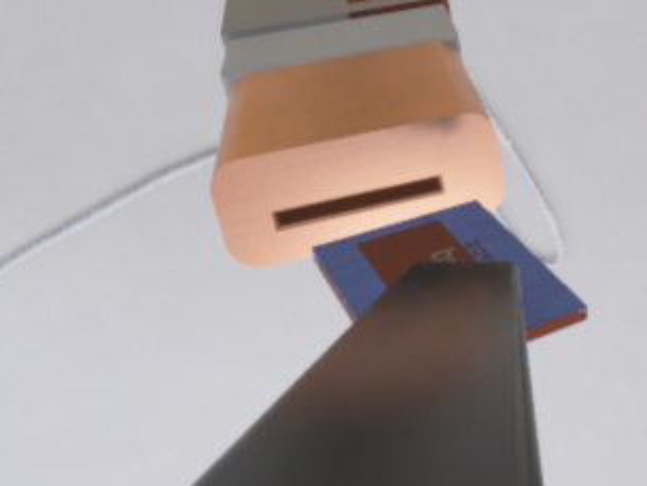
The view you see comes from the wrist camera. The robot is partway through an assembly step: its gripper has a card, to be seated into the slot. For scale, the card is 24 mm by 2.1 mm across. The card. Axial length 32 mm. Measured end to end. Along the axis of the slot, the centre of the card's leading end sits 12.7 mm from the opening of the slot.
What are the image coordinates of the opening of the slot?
x=360, y=202
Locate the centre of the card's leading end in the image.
x=398, y=227
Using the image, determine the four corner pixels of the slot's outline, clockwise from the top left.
x=275, y=214, x=439, y=177, x=441, y=191, x=279, y=228
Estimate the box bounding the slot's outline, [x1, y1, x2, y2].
[275, 177, 441, 228]
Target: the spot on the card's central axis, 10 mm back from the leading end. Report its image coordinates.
x=425, y=260
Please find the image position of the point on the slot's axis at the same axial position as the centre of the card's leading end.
x=365, y=243
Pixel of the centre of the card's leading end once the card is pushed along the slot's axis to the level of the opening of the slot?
x=390, y=188
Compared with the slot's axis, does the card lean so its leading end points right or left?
left
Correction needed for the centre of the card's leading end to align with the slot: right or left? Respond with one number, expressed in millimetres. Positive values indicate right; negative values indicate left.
-4.7
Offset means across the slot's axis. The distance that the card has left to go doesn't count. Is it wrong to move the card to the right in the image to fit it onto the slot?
Yes
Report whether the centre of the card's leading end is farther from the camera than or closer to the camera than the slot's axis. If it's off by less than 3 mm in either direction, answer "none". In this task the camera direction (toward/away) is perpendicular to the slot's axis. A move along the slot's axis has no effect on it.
none
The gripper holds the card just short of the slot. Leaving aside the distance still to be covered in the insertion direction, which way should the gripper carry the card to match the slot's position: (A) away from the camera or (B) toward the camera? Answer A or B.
A
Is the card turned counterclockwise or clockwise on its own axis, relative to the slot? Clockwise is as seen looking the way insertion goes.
clockwise
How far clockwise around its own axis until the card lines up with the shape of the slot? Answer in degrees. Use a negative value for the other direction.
-5
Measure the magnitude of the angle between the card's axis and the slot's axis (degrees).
15 deg
